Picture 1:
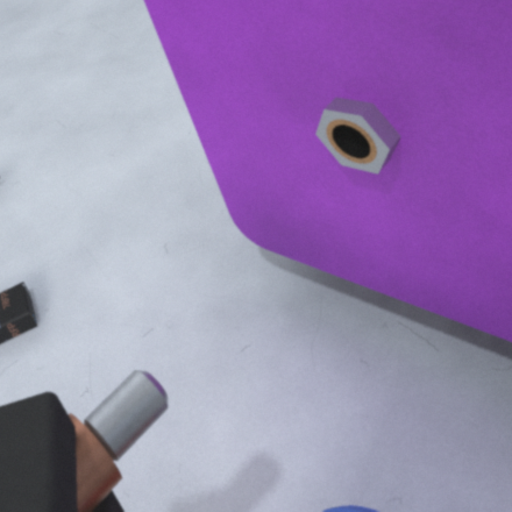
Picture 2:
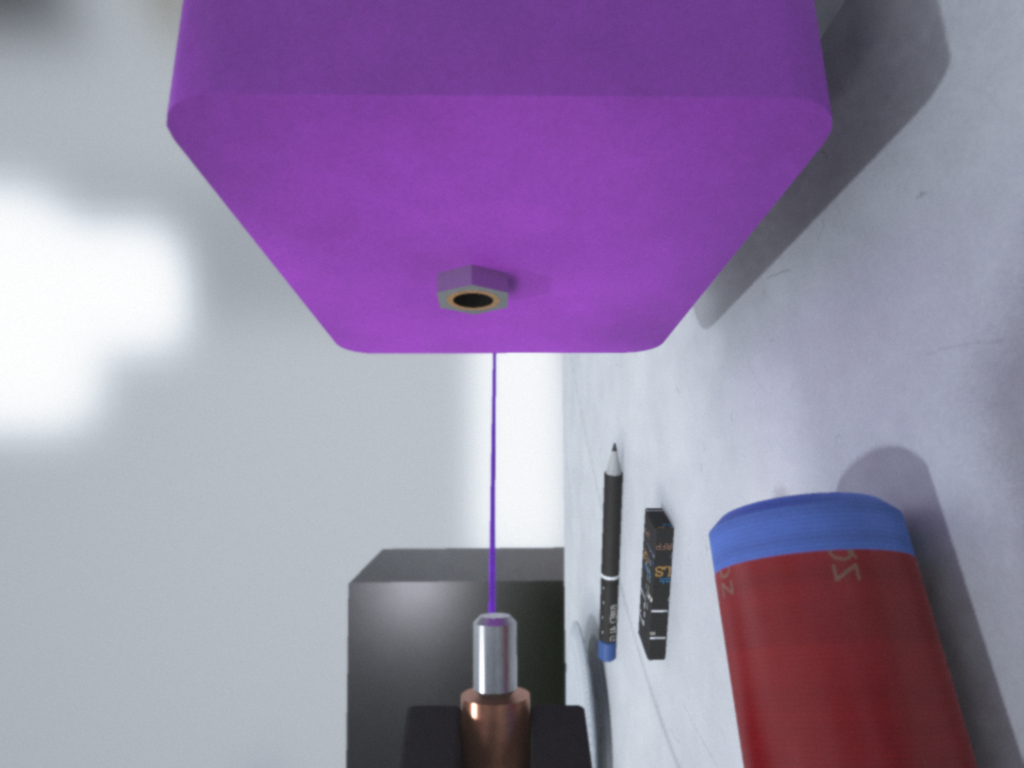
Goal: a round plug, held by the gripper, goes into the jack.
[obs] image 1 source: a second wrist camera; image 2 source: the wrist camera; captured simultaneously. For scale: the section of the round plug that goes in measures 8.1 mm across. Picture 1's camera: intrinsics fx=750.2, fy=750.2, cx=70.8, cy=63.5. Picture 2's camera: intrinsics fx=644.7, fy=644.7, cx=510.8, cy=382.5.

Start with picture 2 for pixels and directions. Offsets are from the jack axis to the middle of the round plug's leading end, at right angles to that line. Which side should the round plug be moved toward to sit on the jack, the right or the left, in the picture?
left
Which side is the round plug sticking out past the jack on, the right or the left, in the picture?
right
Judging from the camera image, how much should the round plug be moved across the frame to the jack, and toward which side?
4.4 mm toward the left
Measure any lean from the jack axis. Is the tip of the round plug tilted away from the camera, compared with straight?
No
